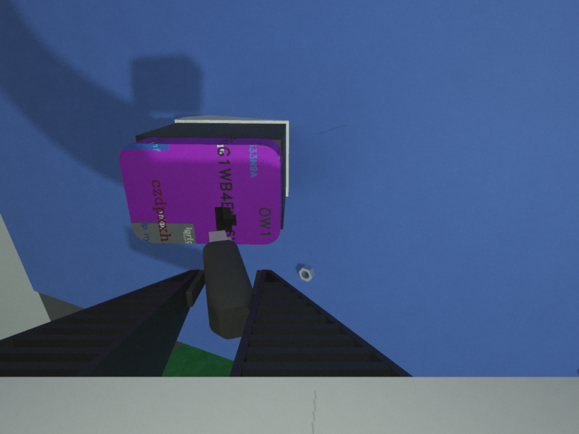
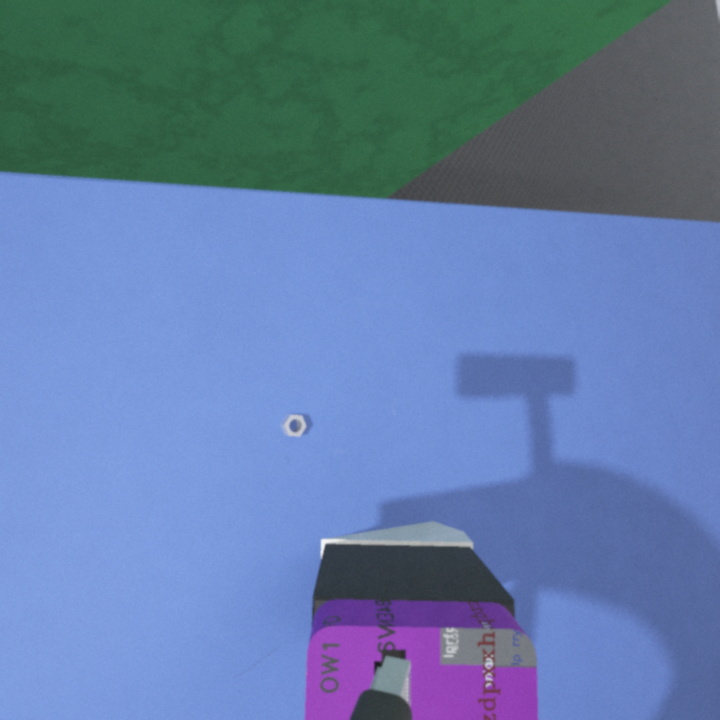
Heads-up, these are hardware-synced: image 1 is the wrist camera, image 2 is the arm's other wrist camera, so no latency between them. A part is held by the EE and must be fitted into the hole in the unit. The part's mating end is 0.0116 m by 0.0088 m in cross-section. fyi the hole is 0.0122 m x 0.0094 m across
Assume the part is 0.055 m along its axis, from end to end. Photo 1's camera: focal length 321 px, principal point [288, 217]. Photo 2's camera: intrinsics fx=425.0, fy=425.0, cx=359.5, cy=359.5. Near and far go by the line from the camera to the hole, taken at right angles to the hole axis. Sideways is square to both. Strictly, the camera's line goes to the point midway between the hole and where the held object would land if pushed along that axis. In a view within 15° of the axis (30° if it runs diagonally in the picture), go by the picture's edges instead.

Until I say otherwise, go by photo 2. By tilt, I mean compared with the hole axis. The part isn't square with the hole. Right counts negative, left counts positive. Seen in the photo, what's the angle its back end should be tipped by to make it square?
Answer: -17.9°
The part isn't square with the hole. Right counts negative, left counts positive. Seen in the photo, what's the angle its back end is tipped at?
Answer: 17.9°
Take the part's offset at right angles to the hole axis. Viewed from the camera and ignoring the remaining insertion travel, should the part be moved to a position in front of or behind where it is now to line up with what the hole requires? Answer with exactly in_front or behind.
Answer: behind
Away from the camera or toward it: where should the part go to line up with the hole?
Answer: Away from it
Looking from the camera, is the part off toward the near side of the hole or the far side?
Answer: Near side
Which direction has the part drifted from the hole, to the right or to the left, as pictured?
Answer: It has drifted to the right.
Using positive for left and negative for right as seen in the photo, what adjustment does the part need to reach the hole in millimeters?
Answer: +0.9 mm
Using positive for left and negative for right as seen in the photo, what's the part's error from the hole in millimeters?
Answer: -0.9 mm
